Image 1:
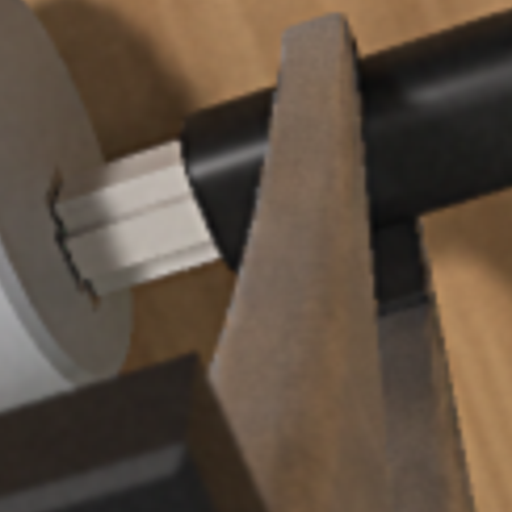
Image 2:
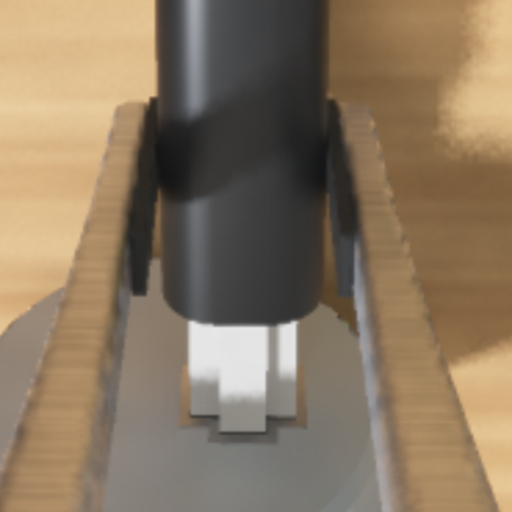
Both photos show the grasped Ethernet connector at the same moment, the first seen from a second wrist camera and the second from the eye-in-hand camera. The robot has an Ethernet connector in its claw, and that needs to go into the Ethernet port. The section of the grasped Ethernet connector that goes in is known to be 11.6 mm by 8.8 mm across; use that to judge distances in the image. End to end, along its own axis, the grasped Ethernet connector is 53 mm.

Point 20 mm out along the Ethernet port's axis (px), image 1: (251, 181)
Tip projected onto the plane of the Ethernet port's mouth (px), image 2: (243, 395)

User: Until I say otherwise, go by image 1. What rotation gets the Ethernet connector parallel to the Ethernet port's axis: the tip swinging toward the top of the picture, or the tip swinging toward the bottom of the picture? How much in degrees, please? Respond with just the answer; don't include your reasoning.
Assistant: 0°

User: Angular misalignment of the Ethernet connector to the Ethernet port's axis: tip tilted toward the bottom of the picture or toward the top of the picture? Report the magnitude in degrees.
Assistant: 0°
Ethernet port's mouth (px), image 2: (243, 395)
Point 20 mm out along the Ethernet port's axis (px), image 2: (243, 246)
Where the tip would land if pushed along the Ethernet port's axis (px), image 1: (76, 238)
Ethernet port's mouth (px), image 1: (76, 238)
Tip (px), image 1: (77, 237)
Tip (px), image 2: (243, 394)
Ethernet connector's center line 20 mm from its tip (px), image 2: (242, 245)
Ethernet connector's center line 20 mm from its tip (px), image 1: (252, 181)
